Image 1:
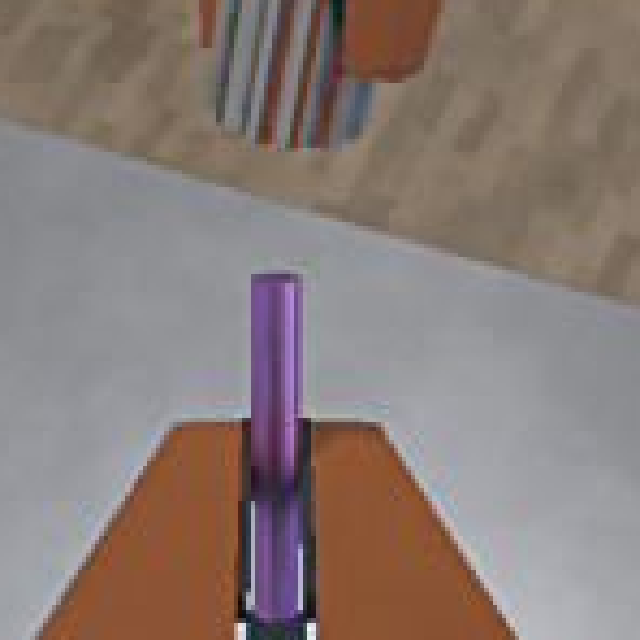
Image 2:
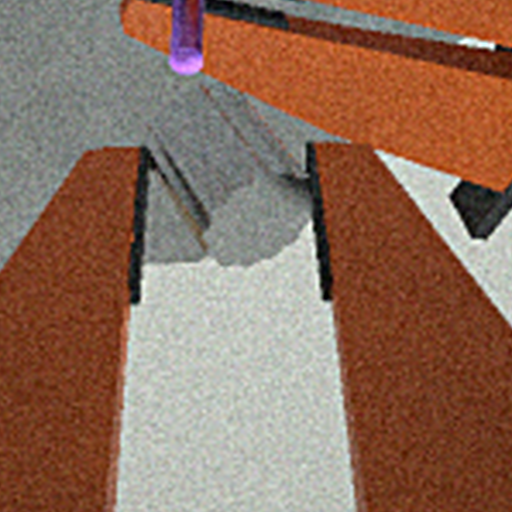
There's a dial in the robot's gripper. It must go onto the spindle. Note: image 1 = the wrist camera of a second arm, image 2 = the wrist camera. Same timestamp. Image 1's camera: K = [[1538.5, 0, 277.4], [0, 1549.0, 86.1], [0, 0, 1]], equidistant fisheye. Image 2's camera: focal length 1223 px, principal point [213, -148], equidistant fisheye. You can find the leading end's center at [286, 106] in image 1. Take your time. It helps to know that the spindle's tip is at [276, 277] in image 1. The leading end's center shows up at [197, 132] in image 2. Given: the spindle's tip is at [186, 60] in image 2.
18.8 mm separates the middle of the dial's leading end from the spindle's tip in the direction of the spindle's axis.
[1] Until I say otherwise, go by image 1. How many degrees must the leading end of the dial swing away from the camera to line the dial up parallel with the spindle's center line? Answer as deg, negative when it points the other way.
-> -23.8

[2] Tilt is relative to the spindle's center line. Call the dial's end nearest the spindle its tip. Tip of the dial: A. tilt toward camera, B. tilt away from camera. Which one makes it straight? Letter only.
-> A

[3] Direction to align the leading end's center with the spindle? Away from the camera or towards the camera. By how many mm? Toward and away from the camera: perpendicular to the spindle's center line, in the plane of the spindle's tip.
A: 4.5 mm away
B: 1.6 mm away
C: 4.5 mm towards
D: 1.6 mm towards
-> B
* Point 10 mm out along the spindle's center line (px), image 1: [276, 186]
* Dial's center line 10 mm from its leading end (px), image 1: [301, 22]
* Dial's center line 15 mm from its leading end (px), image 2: [241, 194]
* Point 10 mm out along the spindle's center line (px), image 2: [185, 98]
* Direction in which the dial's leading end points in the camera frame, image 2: [-0.43, -0.43, 0.79]
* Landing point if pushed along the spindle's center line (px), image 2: [198, 59]
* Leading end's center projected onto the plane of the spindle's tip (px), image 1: [286, 280]
